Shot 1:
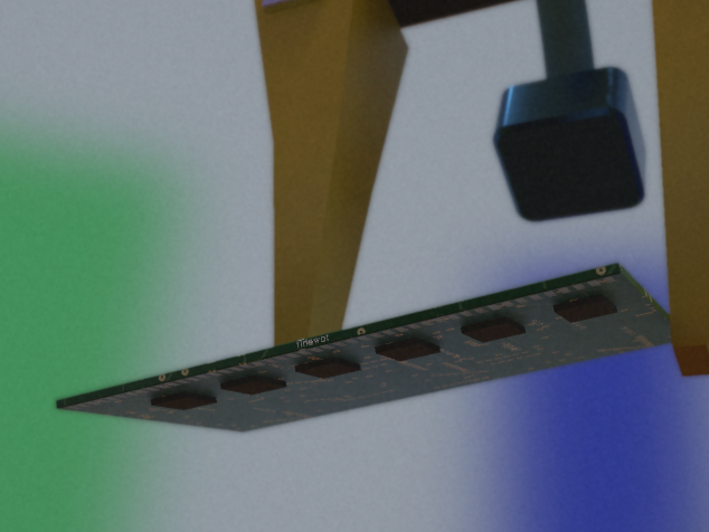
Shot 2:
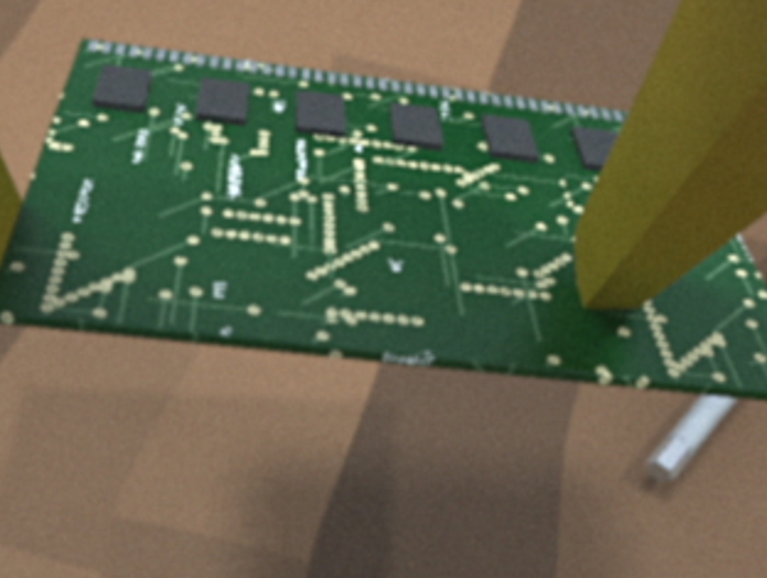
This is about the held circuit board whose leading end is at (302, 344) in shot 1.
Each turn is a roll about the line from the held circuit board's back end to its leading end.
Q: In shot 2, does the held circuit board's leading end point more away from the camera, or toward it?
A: away
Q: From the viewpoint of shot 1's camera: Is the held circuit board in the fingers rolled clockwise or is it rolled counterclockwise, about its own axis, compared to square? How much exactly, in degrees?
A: counterclockwise, 7°
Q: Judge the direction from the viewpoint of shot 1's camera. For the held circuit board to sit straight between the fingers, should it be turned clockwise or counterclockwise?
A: clockwise
